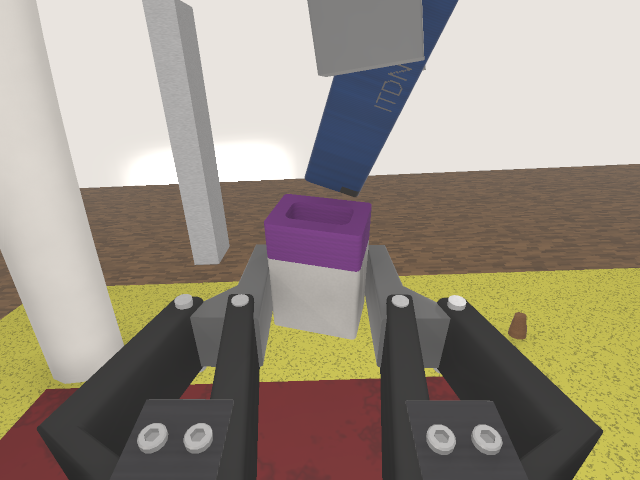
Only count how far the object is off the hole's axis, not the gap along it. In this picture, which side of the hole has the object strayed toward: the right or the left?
It has strayed toward the right.
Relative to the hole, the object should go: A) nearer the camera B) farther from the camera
A
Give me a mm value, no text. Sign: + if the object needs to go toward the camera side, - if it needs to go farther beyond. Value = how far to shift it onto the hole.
9
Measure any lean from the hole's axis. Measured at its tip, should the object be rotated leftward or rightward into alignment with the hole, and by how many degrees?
Rightward, 14°
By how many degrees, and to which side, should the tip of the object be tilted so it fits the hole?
14° to the right
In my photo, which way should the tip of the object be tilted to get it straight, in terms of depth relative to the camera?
Toward the camera
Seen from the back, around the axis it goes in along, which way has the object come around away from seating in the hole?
Counterclockwise
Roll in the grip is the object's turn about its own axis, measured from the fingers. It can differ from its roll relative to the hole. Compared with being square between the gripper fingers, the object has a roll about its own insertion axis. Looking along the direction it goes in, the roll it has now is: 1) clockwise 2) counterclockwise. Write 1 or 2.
2
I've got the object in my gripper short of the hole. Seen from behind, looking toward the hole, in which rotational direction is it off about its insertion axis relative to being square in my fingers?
Counter-clockwise
